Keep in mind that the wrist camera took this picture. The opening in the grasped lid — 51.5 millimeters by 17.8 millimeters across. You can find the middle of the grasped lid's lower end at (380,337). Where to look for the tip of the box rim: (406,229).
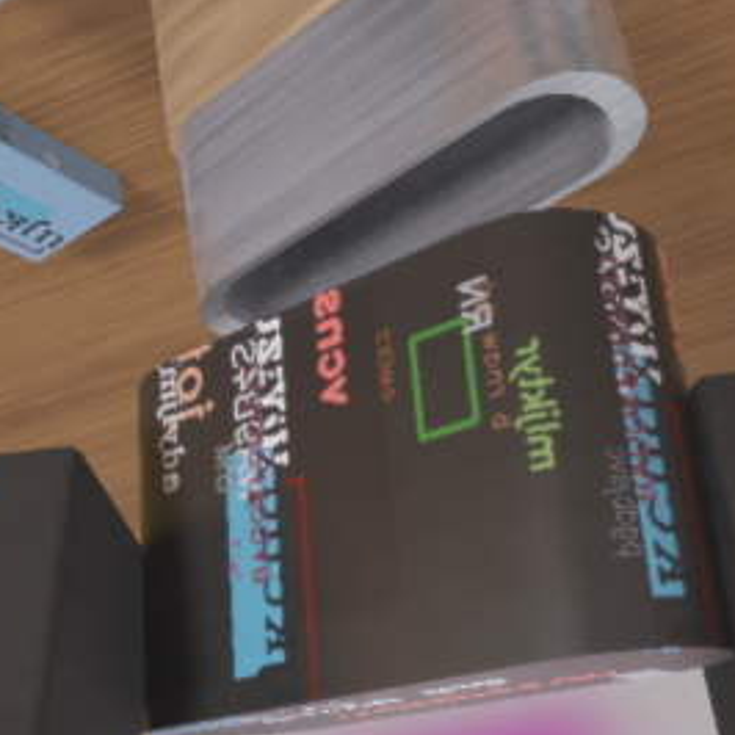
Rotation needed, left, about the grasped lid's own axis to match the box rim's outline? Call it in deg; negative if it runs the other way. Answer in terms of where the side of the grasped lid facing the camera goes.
1
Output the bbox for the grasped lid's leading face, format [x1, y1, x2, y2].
[140, 205, 659, 426]
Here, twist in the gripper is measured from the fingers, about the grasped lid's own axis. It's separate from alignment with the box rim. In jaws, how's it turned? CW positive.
-32°
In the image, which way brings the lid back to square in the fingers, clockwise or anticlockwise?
clockwise
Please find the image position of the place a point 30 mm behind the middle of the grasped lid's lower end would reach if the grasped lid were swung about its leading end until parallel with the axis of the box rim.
(440,638)
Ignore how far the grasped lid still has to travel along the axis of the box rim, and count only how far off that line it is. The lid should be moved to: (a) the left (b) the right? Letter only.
b
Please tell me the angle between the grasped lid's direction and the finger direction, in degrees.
16 deg
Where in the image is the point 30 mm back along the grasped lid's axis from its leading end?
(408,647)
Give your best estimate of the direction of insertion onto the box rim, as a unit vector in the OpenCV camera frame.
[-0.19, -0.92, 0.35]
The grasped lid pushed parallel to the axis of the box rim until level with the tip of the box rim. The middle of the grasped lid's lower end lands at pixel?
(363,255)
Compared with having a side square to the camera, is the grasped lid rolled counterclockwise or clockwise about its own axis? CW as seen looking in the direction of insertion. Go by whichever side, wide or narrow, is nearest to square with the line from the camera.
counterclockwise
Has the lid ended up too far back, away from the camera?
Yes
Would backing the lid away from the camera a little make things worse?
Yes
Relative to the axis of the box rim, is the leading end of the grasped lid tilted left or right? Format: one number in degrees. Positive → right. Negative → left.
6
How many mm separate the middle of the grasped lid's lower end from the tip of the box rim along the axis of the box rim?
9.4 mm
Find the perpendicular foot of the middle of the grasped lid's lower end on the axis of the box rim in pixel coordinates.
(425,313)
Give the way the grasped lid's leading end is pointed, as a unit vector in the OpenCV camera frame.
[-0.10, -0.95, 0.29]
